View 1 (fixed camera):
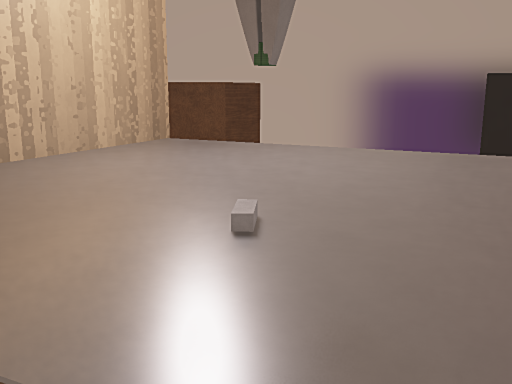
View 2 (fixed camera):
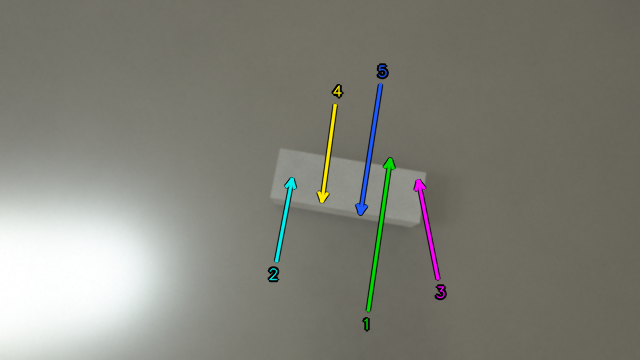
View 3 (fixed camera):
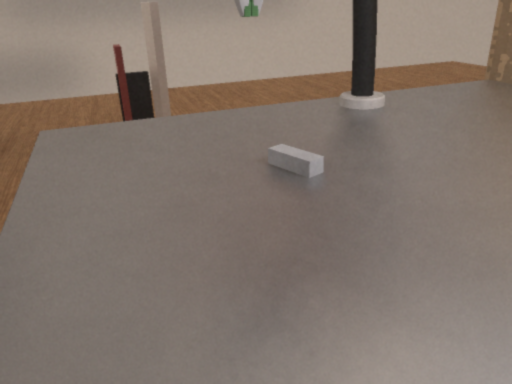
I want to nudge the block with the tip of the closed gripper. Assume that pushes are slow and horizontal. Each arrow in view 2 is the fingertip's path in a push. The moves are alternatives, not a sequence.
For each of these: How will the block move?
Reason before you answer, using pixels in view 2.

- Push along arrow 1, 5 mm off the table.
Center of mass: [347, 188]
Path: [368, 310] to [390, 159]
Looking along the push, its line passes 21 mm right of the center of mass.
Pushing on the right turns it counterclockwise.
Answer: It slides, and turns counterclockwise by about 60° (seen from above).

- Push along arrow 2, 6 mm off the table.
Center of mass: [347, 188]
Path: [276, 261] to [292, 179]
Looking along the push, its line passes 30 mm left of the center of mass.
Pushing on the left turns it clockwise.
Answer: It slides, and turns clockwise by about 35° (seen from above).

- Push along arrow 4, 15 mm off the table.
Center of mass: [347, 188]
Path: [335, 105] to [321, 201]
Looking along the push, its line passes 12 mm right of the center of mass.
Pushing on the right turns it counterclockwise.
Answer: It slides, and turns counterclockwise by about 45° (seen from above).
